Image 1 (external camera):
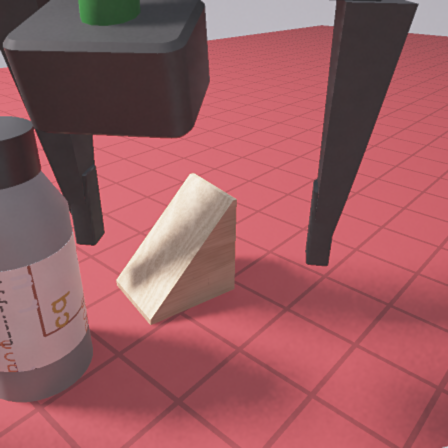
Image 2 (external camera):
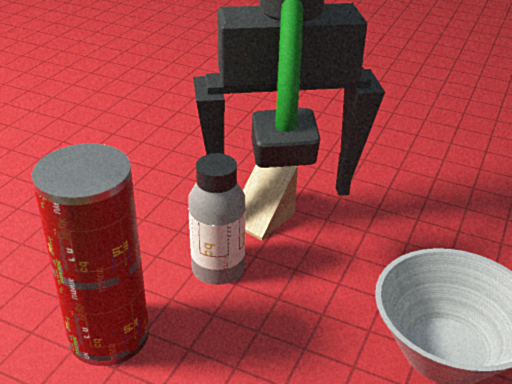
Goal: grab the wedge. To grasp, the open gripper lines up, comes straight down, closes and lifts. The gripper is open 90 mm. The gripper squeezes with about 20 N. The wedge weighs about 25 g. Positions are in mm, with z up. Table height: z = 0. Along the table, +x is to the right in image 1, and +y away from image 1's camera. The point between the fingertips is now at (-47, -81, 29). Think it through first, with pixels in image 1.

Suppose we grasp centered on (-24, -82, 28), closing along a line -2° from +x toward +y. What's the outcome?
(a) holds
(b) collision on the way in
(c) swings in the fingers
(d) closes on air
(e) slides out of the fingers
Open fingertips: (150, 247) and (359, 254)
Their height above the table: 28 mm
Way in: clear.
The fingers overlap it by 12 mm from their tips.
They meet a corner or a slope.
That's too steep for friction to hold.
Answer: e
